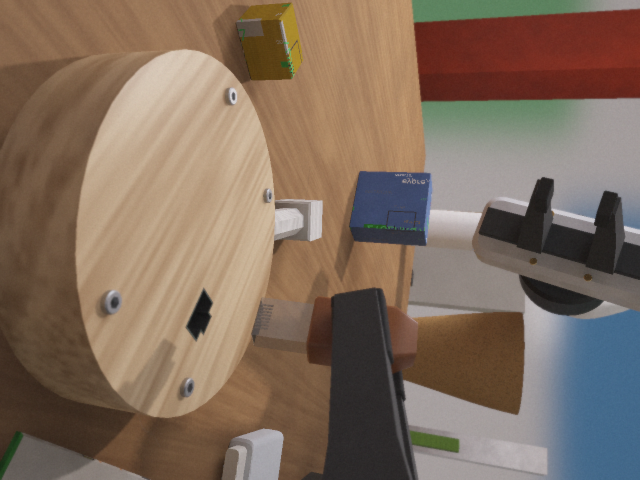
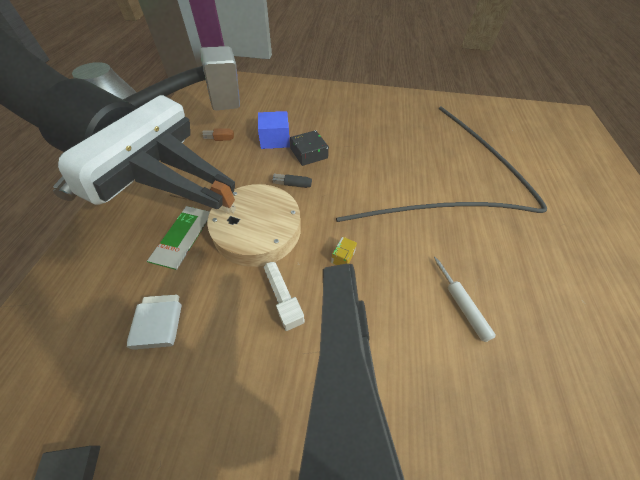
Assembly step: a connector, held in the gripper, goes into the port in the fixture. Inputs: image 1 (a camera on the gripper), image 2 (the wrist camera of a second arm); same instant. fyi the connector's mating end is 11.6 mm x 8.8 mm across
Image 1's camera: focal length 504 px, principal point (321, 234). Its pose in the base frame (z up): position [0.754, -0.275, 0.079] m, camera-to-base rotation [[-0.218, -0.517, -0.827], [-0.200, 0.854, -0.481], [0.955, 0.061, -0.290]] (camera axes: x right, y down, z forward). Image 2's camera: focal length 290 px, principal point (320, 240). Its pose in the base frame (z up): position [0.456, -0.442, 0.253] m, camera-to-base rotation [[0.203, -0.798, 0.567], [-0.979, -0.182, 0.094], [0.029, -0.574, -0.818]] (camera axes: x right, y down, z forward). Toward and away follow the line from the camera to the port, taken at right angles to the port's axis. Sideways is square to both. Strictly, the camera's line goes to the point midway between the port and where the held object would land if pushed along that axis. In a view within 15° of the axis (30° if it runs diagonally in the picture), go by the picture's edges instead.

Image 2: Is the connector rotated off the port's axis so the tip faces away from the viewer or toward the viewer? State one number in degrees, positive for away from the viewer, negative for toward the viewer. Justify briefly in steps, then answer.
If it were straight, the connector would be seen about 43° from end-on
It's seen about 33° from end-on
Its back end leans 43 - 33 = 10° toward the viewer, so its tip points away from the viewer
So: 10
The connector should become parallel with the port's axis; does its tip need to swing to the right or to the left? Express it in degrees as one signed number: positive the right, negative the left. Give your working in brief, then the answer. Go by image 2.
Tip at (229, 209)
30 mm back along its center line: (221, 193)
If it were straight, that would be at (222, 188)
The difference has a component of 2.4 px to the left
At about 1.1 px/mm, that's 2.4 / 1.1 = 2.2 mm
Its back end leans asin(2.2 / 30) = 4° that way, so its tip points to the right
So: -4
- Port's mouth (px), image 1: (199, 314)
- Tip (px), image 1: (257, 321)
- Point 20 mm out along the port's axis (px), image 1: (265, 322)
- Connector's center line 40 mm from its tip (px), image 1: (405, 342)
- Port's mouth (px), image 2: (233, 220)
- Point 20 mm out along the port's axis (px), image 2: (229, 207)
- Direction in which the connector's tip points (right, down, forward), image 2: [-0.03, 0.41, 0.91]
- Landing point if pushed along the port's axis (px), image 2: (233, 220)
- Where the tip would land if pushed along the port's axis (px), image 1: (199, 314)
